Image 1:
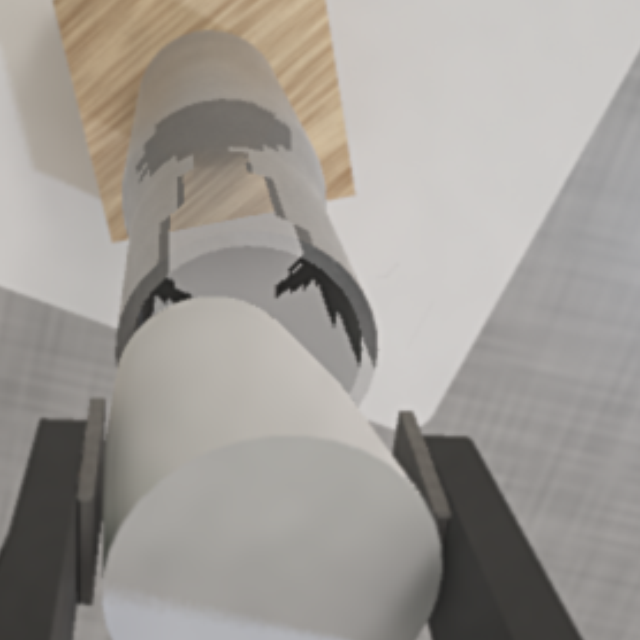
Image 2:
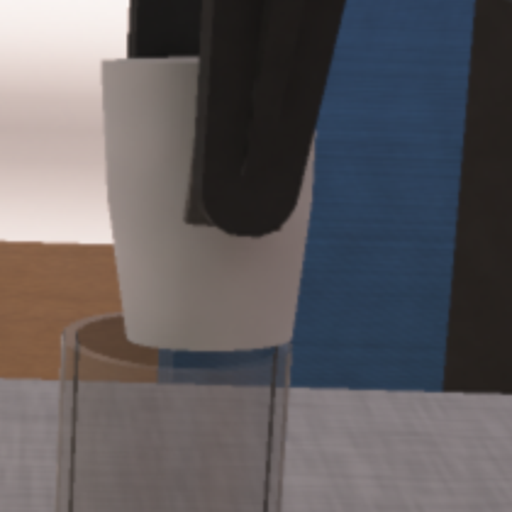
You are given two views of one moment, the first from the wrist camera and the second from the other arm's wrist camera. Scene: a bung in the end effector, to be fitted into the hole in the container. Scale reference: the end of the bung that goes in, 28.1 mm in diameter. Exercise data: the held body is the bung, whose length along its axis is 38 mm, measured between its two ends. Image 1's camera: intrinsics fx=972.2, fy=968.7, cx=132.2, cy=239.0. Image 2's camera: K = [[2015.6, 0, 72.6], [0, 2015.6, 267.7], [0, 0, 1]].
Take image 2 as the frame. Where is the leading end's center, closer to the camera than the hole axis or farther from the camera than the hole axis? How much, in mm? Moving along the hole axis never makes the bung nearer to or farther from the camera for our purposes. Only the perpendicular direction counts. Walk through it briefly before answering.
Image 2: leading end at (209, 337), hole at (176, 339)
Image 1: leading end at (208, 381), hole at (245, 353)
Let g be the gap along the axis, d the offset away from image 2's camera, and s the offset to the right in image 2
s ≈ 4.5 mm
In image 2 it looks 0.5 mm out along the axis: 0.96 g + 0.26 d = 0.5
In image 1 it looks -5.1 mm across the axis (right is positive): 0.89 d - 0.46 s = -5.1
Solving: g = 1.4 mm, d = -3.4 mm
=> 3.4 mm closer

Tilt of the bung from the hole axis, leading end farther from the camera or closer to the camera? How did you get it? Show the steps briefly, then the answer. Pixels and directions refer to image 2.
Leading end at (209, 337)
10 mm back along its center line: (209, 265)
If it were straight, that would be at (212, 267)
The difference has a component of 1.8 px farther from the camera
At about 1.66 px/mm, that's 1.8 / 1.66 = 1.1 mm
Its rear end leans asin(1.1 / 10) = 6° that way, so its leading end points closer to the camera
=> Closer

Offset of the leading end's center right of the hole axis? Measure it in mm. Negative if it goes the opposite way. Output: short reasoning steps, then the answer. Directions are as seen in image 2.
Leading end at (209, 337), hole at (176, 339)
Gap along the axis ≈ 1.5 mm
Pushed straight in, it lands at (208, 347)
Its miss has a component of 32.3 px right
Scale that way ≈ 7.17 px/mm
Offset = 32.3 / 7.17 = 4.5 mm
=> 4.5
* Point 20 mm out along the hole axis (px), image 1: (258, 439)
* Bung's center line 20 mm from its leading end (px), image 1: (236, 470)
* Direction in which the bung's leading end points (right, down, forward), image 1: [-0.08, -0.32, 0.94]
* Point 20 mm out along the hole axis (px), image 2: (183, 200)
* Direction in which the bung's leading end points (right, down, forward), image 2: [0.01, 0.99, 0.12]
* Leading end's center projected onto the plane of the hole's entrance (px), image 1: (207, 375)
